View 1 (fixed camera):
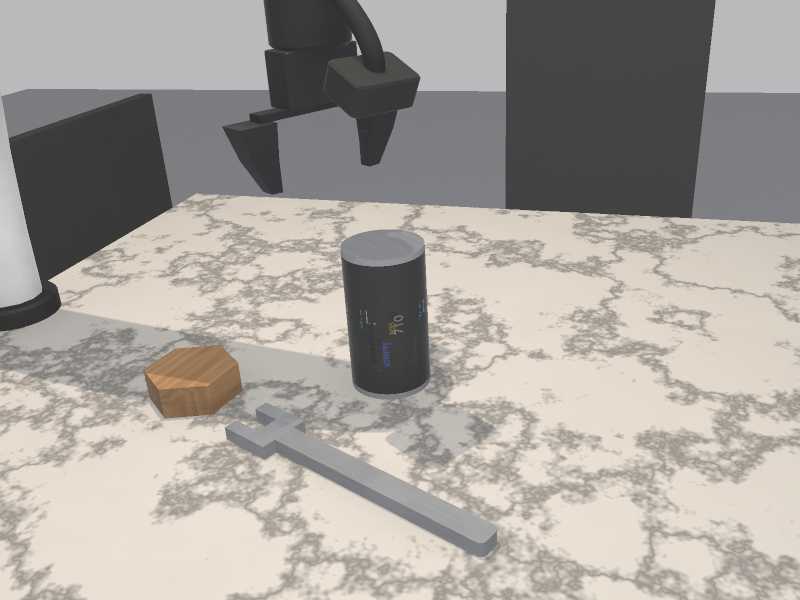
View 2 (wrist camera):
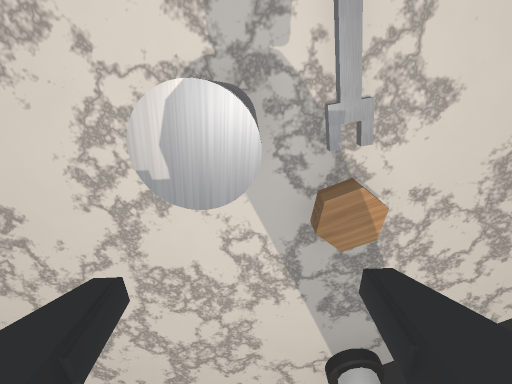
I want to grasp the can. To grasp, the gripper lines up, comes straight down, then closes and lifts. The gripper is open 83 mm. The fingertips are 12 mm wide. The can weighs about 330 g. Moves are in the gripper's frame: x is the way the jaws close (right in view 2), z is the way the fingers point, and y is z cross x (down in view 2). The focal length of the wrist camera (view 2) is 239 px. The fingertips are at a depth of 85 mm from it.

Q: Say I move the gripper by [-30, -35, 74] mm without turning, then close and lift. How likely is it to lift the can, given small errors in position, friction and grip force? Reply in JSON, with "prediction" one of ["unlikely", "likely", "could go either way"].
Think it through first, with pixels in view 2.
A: Open fingertips: [120, 144] and [264, 140]
Their height above the table: 100 mm
Way in: clear.
The fingers overlap it by 22 mm from their tips.
Width at the pads: 65 mm
Once gripped, the pads press on it head-on.
Weight: about 330 g
Center of mass: [213, 130], 0 mm horizontally from the middle of where it's gripped
The pads can hold that.
Answer: {"prediction": "likely"}
